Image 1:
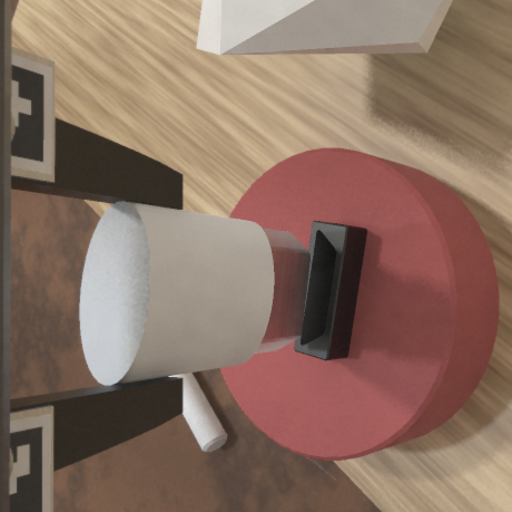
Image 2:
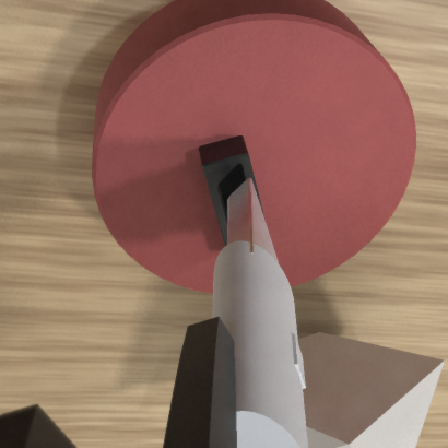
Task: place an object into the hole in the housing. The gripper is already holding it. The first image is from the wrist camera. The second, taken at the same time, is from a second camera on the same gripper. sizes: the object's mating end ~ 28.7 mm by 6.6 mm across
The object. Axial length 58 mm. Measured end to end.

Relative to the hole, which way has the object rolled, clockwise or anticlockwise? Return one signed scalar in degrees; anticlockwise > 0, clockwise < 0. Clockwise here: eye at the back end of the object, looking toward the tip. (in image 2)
3

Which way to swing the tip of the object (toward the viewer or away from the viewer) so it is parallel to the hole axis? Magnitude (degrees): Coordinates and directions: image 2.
2 degrees away

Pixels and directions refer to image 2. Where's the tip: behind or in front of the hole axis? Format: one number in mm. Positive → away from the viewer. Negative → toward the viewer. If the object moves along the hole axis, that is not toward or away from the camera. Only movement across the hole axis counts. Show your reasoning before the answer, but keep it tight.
Image 2: tip at (252, 226), hole at (240, 216)
Image 1: tip at (295, 293), hole at (319, 290)
Let g be the gap along the axis, d the offset away from image 2's camera, and s the offset to the right in image 2
s ≈ 2.2 mm
In image 2 it looks 3.0 mm out along the axis: 0.6 g + 0.8 d - 0.01 s = 3.0
In image 1 it looks 0.8 mm across the axis (down is positive): -0.98 d - 0.18 s = 0.8
Solving: g = 6.7 mm, d = -1.2 mm
Answer: -1.2

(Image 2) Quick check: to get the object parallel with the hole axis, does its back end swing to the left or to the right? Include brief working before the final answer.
Tip at (252, 226)
50 mm back along its center line: (259, 422)
If it were straight, that would be at (302, 407)
The difference has a component of 46.5 px to the left
At about 5.98 px/mm, that's 46.5 / 5.98 = 7.8 mm
Its back end leans asin(7.8 / 50) = 9° that way, so its tip points to the right
Answer: right
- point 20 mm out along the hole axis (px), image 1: (264, 289)
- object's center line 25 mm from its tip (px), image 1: (233, 293)
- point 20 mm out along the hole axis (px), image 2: (254, 271)
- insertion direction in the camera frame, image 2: [-0.17, -0.46, 0.87]
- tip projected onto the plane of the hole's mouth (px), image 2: (248, 209)
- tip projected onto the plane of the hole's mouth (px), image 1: (311, 293)
